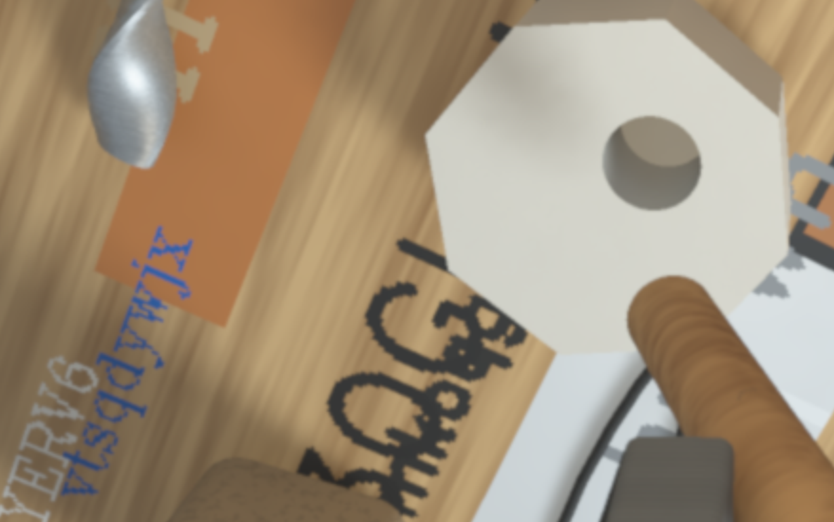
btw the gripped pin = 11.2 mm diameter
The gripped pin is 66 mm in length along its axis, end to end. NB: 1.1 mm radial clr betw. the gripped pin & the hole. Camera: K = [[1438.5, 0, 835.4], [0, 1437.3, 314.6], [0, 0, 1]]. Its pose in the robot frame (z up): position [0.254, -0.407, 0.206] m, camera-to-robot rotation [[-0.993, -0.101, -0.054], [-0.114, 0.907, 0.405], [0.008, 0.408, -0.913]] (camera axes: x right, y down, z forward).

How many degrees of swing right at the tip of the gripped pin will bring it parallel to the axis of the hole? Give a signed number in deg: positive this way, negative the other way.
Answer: 17
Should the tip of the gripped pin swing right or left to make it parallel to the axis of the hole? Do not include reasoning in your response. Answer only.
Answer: Right
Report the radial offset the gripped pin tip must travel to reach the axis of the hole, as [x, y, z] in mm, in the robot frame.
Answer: [5.0, -13.3, 0.0]
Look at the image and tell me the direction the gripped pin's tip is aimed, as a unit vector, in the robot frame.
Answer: [0.32, 0.06, -0.95]
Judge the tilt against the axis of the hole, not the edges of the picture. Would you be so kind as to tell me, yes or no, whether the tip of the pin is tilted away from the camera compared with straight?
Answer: Yes
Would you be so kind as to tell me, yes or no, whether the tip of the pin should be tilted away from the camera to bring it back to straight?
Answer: No
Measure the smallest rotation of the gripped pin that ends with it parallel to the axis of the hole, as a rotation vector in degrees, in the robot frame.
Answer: [-4, 19, 0]
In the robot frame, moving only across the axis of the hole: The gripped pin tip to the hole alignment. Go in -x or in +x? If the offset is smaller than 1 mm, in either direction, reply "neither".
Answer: +x
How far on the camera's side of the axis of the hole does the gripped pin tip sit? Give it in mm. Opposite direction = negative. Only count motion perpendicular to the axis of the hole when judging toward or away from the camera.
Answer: -12.1
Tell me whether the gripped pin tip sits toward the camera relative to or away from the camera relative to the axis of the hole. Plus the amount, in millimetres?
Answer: Away, 12.1 mm
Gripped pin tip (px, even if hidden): [669, 314]
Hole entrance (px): [651, 164]
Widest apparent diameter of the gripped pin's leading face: 76 px
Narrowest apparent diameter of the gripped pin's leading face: 68 px
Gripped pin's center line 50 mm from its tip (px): [788, 503]
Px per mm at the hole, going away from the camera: 7.0
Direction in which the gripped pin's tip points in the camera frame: [-0.33, -0.36, 0.87]
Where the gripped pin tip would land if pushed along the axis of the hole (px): [682, 259]
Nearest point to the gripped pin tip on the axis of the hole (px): [635, 211]
